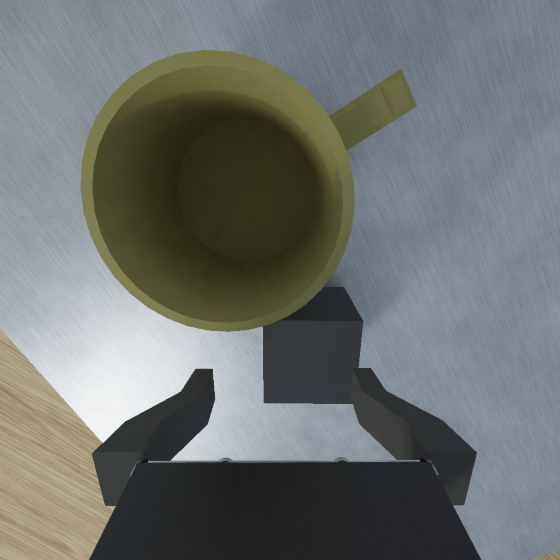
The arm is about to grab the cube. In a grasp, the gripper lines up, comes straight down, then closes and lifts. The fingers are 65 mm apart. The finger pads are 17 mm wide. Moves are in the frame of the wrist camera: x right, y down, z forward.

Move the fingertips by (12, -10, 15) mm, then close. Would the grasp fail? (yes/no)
no
